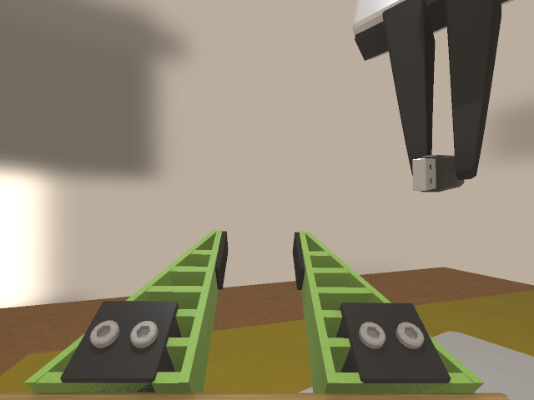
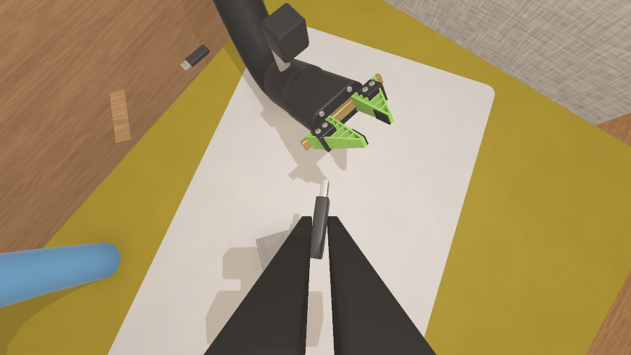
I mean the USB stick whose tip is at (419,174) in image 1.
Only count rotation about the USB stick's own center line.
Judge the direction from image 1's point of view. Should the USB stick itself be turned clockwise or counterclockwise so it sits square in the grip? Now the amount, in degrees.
5° counterclockwise
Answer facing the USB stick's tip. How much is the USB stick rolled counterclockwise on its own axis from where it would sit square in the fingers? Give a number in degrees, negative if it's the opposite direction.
-5
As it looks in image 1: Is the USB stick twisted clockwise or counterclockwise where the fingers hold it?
Clockwise
